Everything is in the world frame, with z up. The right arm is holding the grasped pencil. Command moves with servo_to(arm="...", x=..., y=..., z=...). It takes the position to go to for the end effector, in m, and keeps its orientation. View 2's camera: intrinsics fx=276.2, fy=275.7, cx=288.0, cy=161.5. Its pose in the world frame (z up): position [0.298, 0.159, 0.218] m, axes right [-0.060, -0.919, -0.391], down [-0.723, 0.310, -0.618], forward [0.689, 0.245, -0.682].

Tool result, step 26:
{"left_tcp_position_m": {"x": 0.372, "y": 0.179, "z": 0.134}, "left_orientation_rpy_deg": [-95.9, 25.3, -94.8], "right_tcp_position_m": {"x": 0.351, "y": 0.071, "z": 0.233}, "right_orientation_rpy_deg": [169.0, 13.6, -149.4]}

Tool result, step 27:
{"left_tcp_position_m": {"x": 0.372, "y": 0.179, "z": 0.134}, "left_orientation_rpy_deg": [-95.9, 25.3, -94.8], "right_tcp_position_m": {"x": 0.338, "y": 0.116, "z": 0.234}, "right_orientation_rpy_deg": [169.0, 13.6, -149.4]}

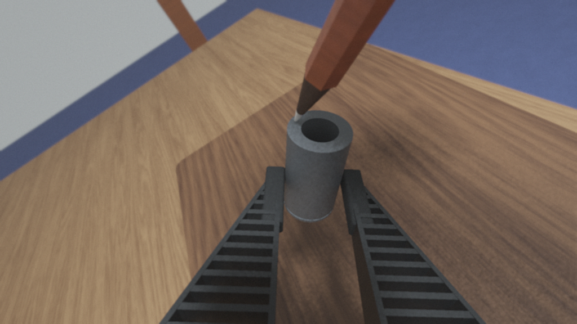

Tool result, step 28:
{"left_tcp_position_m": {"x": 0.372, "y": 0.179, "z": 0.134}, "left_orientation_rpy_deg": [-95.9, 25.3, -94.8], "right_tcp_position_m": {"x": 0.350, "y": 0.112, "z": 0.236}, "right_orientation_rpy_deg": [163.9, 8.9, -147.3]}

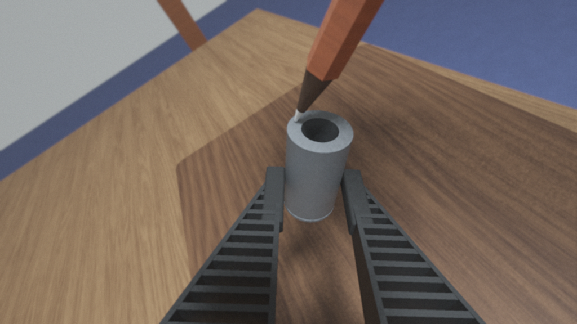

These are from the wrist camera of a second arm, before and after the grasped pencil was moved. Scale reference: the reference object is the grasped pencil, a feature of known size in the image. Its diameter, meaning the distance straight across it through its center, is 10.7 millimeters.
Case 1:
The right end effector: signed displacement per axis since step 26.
{"x": -0.001, "y": 0.041, "z": 0.003}
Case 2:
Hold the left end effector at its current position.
servo_to(arm="left", x=0.372, y=0.179, z=0.134)
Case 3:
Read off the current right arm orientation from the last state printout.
[163.9, 8.9, -147.3]
